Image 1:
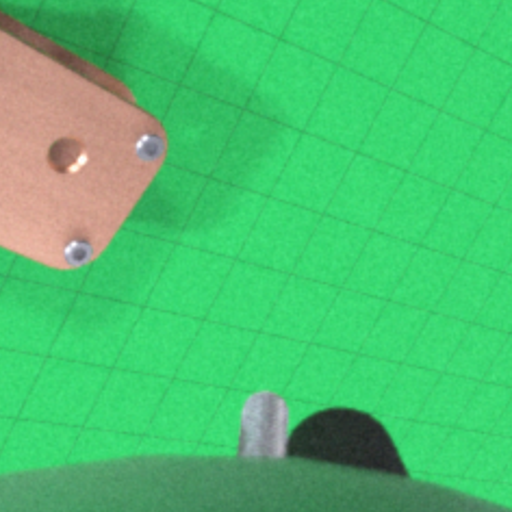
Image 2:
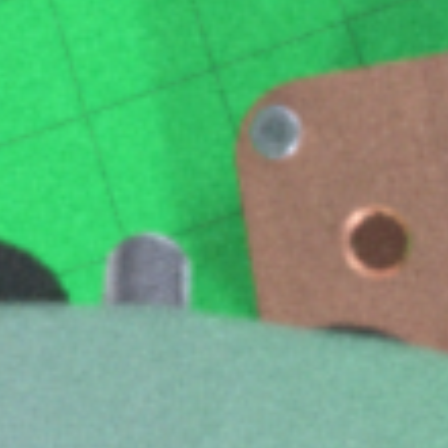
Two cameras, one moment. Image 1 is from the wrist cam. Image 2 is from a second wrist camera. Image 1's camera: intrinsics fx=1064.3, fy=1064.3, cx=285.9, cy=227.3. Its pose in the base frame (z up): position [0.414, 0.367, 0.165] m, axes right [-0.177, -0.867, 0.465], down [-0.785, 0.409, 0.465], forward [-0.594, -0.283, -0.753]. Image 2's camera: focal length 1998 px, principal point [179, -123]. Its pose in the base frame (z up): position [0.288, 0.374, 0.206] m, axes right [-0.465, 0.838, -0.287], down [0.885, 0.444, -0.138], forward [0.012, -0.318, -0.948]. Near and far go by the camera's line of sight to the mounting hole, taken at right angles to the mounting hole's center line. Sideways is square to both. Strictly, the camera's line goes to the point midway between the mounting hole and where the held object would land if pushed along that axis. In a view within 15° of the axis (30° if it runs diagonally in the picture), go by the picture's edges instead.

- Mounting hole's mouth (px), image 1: [66, 154]
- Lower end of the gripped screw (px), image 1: [265, 410]
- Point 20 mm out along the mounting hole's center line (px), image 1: [103, 203]
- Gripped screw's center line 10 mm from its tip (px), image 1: [262, 451]
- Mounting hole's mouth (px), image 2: [377, 241]
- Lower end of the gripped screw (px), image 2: [147, 268]
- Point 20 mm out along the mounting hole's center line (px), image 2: [337, 249]
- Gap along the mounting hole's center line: 80 mm
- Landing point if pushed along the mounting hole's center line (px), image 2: [372, 233]
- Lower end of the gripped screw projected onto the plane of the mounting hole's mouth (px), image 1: [72, 155]
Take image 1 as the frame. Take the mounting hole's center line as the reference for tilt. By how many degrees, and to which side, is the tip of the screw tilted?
20° to the right
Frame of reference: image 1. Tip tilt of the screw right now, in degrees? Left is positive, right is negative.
-20°
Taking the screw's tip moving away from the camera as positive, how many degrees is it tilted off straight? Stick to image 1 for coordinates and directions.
25°
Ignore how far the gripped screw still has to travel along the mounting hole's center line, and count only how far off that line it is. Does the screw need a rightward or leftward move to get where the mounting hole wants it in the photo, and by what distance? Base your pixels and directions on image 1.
Leftward, 1 mm
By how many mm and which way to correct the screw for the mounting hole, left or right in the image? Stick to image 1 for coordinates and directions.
1 mm left
